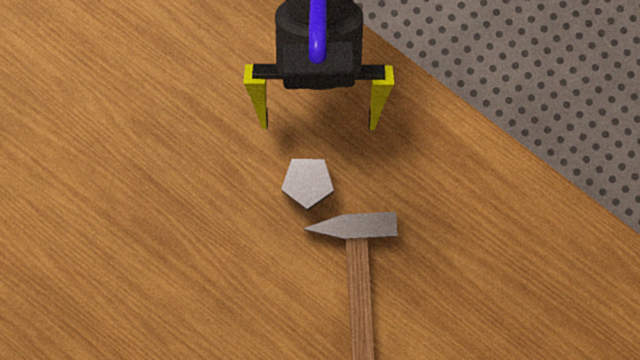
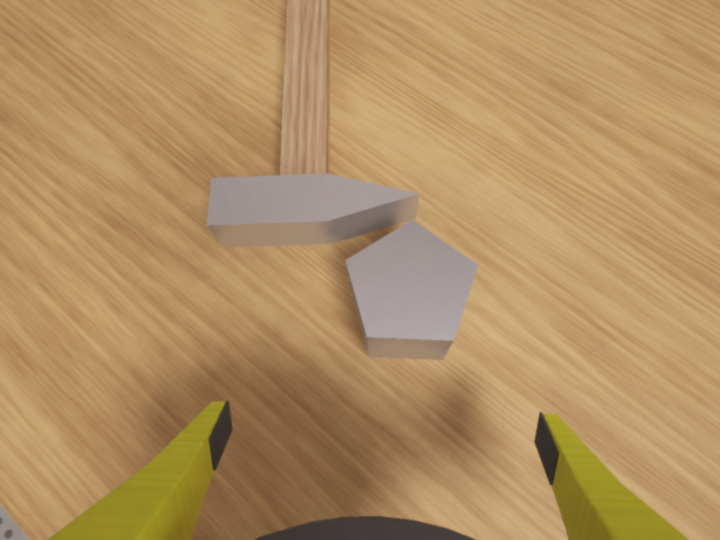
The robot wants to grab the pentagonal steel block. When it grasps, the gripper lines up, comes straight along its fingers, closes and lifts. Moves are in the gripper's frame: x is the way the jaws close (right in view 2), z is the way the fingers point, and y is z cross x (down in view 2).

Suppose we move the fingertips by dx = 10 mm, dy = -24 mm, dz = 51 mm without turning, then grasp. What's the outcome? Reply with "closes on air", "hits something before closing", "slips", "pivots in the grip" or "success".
success
